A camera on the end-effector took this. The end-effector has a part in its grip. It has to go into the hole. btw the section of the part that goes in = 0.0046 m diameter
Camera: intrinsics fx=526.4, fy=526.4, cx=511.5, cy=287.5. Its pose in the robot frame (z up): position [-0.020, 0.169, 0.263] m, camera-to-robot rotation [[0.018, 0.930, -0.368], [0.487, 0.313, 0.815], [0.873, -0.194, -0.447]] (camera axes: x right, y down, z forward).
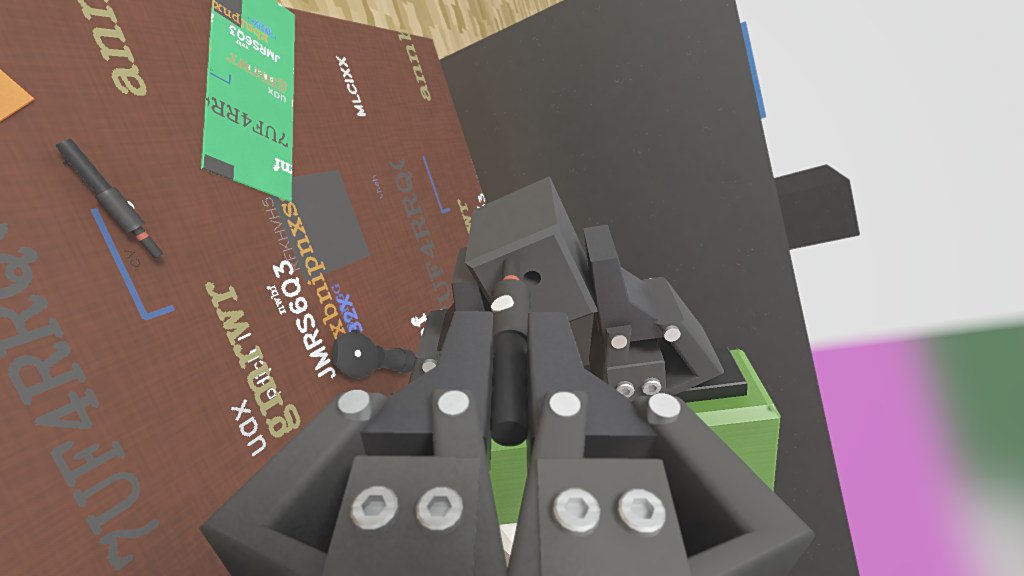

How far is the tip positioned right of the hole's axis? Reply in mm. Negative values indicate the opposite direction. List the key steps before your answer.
Tip at [511, 262], hole at [532, 278]
Gap along the axis ≈ 0.1 mm
Pushed straight in, it lands at [511, 262]
Its miss has a component of 20.5 px left
Scale that way ≈ 3.72 px/mm
Offset = 20.5 / 3.72 = 5.5 mm
Final answer: -5.5

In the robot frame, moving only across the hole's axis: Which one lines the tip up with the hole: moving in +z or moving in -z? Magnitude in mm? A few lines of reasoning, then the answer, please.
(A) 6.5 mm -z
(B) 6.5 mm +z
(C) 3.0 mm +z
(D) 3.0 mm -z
Move right ≈ 5.5 mm, along [0.01, 0.46, 0.89]
Move away from the camera ≈ 5.1 mm, along [0.58, 0.72, -0.38]
z: 5.5 × 0.89 + 5.1 × -0.38 = 3.0 mm
Final answer: C

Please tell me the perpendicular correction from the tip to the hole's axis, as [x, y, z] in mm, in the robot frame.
[3.0, 6.2, 2.9]

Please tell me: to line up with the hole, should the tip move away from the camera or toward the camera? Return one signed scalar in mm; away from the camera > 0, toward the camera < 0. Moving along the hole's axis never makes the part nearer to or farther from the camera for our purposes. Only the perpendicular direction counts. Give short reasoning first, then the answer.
Tip at [511, 262], hole at [532, 278]
Gap along the axis ≈ 0.1 mm
Pushed straight in, it lands at [511, 262]
Its miss has a component of 16.2 px toward the camera
Scale that way ≈ 3.18 px/mm
Offset = 16.2 / 3.18 = 5.1 mm
Final answer: +5.1

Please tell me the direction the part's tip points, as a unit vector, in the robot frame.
[-0.82, 0.51, -0.26]

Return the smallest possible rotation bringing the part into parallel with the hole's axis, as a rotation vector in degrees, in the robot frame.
[0, 0, 0]
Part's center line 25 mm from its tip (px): [510, 318]
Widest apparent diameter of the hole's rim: 18 px
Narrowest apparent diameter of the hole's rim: 15 px
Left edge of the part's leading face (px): [504, 263]
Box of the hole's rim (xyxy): [523, 270, 541, 285]
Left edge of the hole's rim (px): [523, 278]
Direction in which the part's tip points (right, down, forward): [0.00, -0.55, 0.84]
